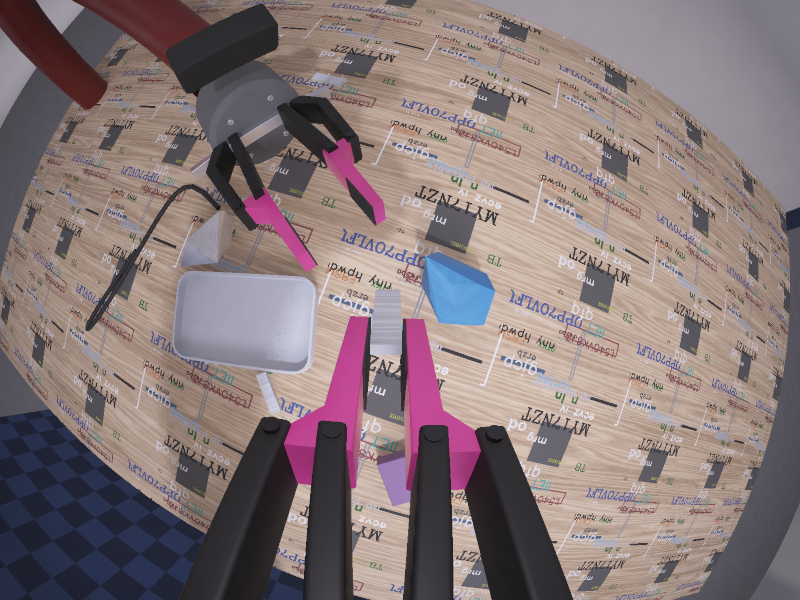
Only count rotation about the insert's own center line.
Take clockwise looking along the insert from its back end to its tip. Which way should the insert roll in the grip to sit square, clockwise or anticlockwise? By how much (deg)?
clockwise, 2.6°
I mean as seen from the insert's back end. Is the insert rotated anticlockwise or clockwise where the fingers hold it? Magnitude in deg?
anticlockwise, 2.6°
